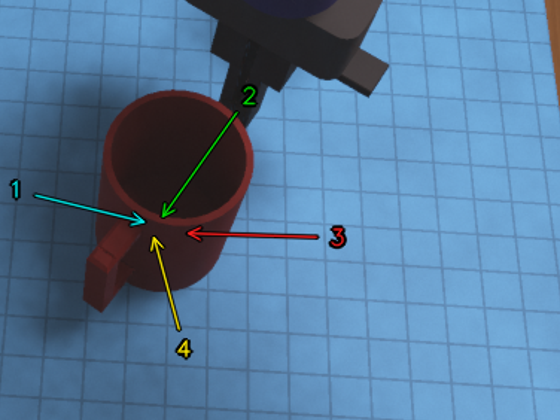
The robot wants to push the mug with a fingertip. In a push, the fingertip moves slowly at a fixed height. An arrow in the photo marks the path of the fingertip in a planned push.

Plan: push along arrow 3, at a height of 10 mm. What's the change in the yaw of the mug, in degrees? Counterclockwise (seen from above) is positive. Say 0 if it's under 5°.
0
